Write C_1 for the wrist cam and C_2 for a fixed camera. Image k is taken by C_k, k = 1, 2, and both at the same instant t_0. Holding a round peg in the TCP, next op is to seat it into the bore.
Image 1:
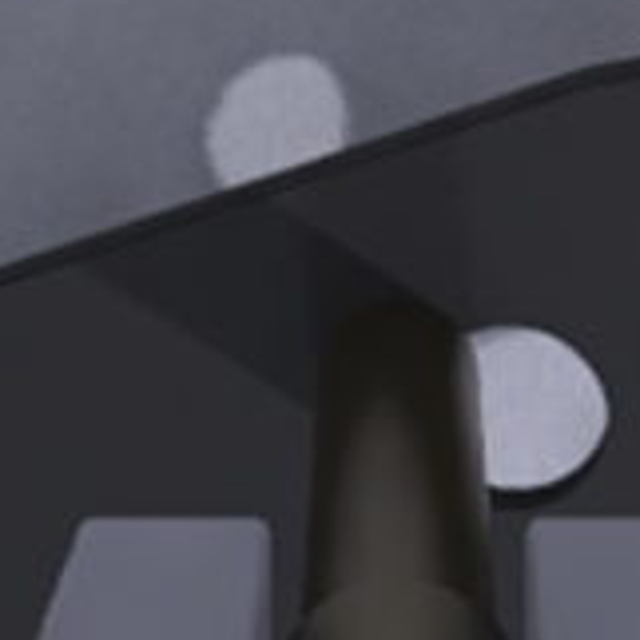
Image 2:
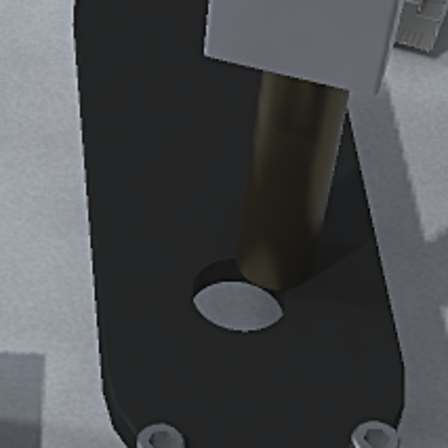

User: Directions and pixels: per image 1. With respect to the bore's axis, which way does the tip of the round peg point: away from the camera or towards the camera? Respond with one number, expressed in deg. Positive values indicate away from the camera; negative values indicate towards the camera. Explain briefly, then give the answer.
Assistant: If it were straight, the round peg would be seen about 19° from end-on
It's seen about 18° from end-on
Its rear end leans 19 - 18 = 1° towards the camera, so its tip points away from the camera
Final answer: 1
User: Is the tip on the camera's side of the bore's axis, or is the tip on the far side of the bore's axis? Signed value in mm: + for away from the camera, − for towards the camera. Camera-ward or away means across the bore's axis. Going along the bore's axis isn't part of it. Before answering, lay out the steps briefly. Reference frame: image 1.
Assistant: Image 1: tip at [398, 377], bore at [510, 420]
Image 2: tip at [274, 258], bore at [240, 294]
Let g be the gap along the axis, d the offset away from image 1's camera, and s the offset to the right in image 1
s ≈ -7.0 mm
In image 1 it looks -1.3 mm out along the axis: 0.33 g + 0.94 d + 0.05 s = -1.3
In image 2 it looks 5.0 mm out along the axis: 0.67 g + 0.24 d - 0.7 s = 5.0
Solving: g = 0.6 mm, d = -1.2 mm
Final answer: -1.2
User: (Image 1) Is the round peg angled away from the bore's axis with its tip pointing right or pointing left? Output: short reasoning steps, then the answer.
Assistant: Tip at [398, 377]
30 mm back along its center line: [398, 560]
If it were straight, that would be at [346, 562]
The difference has a component of 50.1 px right
At about 19.39 px/mm, that's 50.1 / 19.39 = 2.6 mm
Its rear end leans asin(2.6 / 30) = 5° that way, so its tip points left
Final answer: left
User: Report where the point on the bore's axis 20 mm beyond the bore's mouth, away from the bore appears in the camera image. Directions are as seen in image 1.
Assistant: [488, 541]
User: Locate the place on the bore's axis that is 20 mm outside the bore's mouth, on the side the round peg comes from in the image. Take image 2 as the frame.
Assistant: [259, 176]
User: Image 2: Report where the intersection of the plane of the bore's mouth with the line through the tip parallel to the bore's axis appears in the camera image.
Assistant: [274, 261]
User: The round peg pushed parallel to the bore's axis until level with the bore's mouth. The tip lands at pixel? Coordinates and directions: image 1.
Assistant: [399, 374]
